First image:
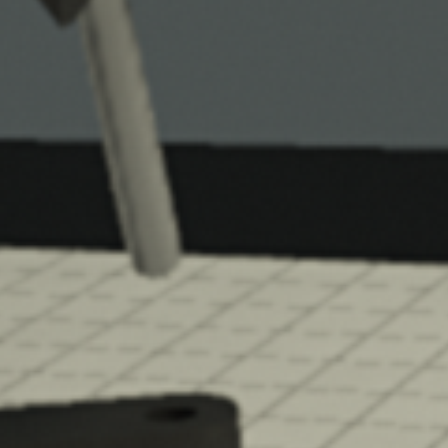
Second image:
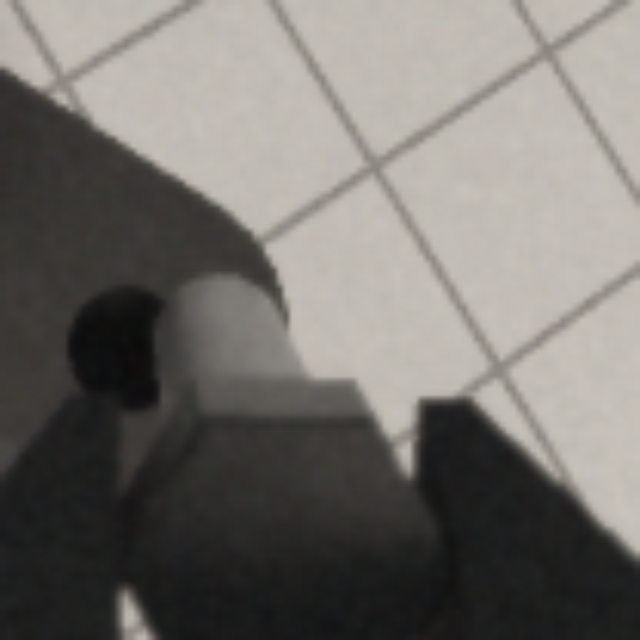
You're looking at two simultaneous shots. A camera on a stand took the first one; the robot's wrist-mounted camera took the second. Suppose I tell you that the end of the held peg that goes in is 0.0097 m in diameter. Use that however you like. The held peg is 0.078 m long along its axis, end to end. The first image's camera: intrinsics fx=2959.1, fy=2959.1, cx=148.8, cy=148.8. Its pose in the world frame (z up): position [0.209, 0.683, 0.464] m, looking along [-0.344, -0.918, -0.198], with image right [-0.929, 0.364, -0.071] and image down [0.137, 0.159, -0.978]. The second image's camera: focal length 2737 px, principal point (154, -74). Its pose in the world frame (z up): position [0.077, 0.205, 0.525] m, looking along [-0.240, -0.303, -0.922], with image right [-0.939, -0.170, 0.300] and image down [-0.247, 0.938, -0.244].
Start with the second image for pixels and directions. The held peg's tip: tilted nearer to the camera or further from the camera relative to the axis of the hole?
further
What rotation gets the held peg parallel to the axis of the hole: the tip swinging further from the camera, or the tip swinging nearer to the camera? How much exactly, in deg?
nearer, 20°
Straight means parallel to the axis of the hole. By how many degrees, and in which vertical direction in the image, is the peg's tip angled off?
8° up
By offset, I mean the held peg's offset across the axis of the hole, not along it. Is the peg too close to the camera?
Yes.
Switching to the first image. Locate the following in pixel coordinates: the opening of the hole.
(171, 414)
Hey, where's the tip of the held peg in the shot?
(157, 268)
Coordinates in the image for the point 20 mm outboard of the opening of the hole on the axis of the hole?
(163, 314)
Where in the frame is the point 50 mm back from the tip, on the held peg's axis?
(110, 44)
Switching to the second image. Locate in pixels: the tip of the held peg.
(218, 338)
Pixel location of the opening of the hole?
(128, 349)
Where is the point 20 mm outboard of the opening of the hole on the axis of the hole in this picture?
(202, 322)
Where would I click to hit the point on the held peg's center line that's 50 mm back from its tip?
(254, 461)
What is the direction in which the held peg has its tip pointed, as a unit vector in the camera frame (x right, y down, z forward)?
[-0.02, 0.01, 1.00]
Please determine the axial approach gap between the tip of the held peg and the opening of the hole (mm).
29.8 mm
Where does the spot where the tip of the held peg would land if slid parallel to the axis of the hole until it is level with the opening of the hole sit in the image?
(105, 376)
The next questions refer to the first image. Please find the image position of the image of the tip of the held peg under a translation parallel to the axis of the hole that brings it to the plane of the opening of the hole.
(168, 418)
